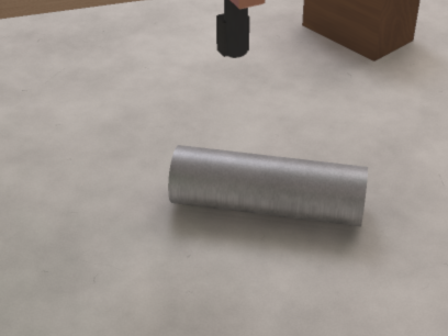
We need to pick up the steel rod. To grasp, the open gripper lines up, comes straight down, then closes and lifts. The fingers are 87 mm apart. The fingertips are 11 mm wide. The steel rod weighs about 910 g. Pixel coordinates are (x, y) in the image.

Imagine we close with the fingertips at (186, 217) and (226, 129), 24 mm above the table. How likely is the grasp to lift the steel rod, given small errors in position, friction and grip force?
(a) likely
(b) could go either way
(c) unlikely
c
